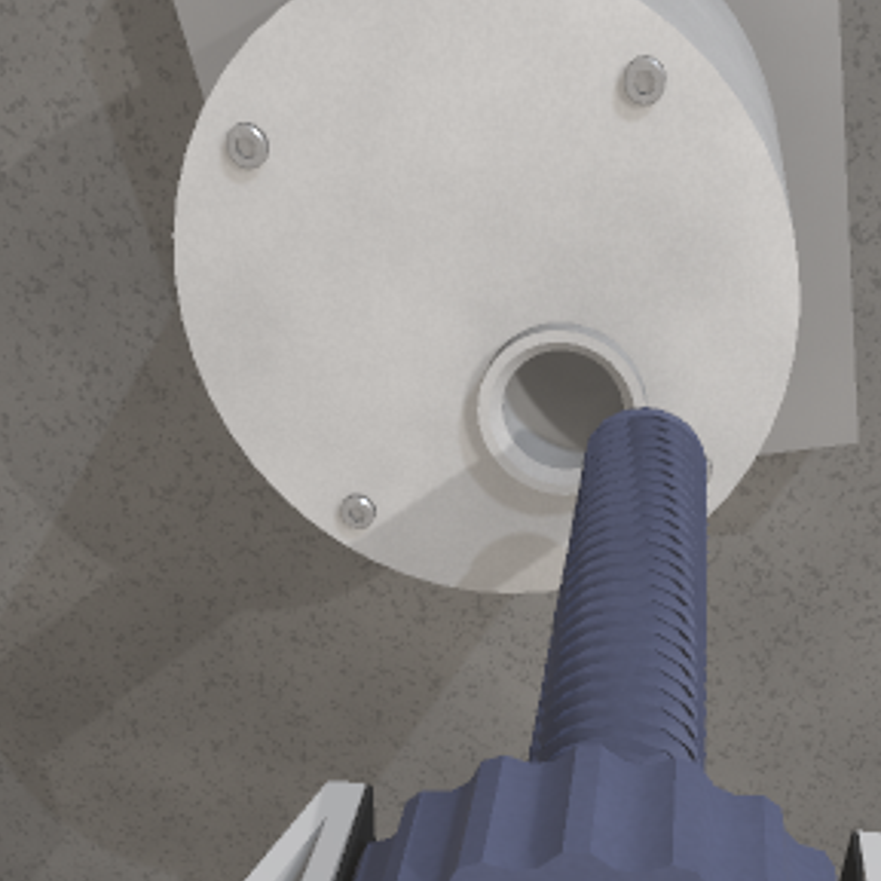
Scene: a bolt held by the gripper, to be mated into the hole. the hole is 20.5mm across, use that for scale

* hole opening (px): [561, 416]
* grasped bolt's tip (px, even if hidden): [645, 465]
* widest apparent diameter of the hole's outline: 124 px
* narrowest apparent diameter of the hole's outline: 117 px
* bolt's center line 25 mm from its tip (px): [638, 538]
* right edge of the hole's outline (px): [622, 426]
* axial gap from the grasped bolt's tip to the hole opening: 15.4 mm
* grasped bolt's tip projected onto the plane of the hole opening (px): [649, 426]
